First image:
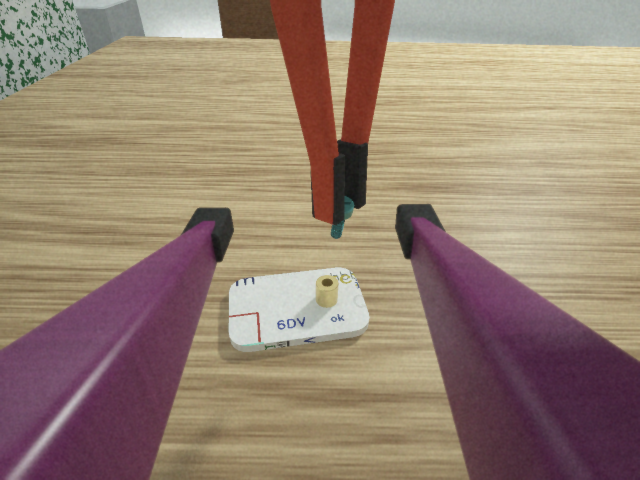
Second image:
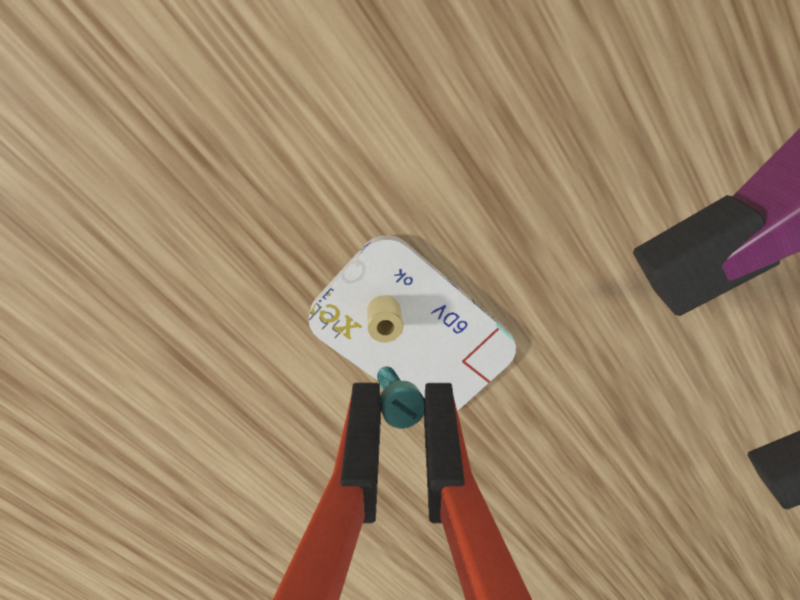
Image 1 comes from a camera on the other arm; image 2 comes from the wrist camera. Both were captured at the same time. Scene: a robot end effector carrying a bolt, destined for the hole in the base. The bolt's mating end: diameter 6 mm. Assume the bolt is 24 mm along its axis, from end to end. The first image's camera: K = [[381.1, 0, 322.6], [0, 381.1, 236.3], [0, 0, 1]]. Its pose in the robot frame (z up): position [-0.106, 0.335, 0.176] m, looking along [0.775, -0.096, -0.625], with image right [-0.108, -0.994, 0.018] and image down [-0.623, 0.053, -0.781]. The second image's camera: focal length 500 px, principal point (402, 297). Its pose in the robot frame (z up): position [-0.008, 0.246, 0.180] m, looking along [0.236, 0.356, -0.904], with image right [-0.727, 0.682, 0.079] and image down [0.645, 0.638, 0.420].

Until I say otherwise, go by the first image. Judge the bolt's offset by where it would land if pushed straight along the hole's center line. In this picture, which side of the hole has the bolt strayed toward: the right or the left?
It has strayed toward the right.
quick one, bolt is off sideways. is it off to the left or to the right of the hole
to the right
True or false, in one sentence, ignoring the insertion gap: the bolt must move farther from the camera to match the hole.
True, it must move farther from the camera.
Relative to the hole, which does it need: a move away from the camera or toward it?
away
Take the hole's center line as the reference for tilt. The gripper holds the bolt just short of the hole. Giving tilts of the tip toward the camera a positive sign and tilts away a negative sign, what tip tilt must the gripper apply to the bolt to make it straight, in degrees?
+14.2°
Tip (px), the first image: (336, 234)
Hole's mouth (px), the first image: (327, 282)
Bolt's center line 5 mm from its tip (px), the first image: (337, 228)
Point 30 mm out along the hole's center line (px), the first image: (328, 242)
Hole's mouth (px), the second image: (385, 327)
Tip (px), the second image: (386, 375)
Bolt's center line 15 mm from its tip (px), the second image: (397, 395)
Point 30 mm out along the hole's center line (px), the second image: (390, 373)
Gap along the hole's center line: 3.57 cm
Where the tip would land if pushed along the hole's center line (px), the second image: (381, 319)
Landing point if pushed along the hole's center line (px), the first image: (333, 283)
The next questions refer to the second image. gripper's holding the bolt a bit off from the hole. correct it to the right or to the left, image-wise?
to the right
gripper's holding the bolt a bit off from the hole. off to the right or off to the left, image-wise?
to the left
